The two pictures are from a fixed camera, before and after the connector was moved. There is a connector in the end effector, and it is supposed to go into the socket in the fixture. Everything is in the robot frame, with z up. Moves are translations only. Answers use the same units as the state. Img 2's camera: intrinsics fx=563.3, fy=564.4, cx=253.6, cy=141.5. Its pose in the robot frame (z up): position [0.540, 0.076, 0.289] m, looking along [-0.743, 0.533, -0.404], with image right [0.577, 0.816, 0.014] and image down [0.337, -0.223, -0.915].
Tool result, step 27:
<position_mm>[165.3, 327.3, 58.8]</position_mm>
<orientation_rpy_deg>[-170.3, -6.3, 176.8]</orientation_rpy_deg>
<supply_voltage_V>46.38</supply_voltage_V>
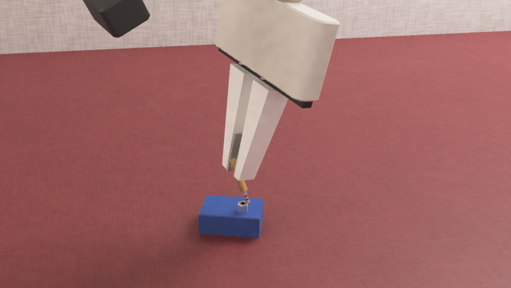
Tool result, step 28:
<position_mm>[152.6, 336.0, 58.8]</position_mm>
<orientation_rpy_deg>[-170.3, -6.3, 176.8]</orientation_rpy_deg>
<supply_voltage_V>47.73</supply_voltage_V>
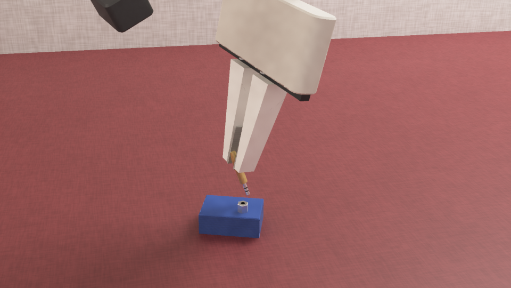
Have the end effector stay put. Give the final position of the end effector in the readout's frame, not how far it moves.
[152.6, 336.0, 58.8]
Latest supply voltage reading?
47.73 V
